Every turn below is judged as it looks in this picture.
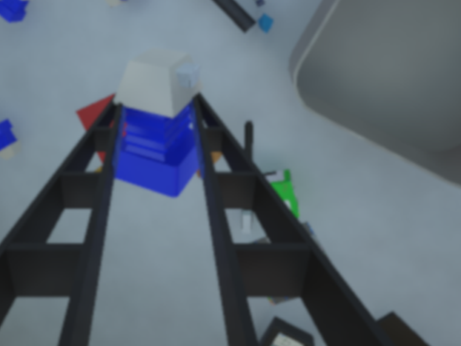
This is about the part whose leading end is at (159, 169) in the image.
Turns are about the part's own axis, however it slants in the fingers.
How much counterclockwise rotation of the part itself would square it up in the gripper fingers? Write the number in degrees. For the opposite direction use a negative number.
28
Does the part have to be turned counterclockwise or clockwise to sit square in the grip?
counterclockwise
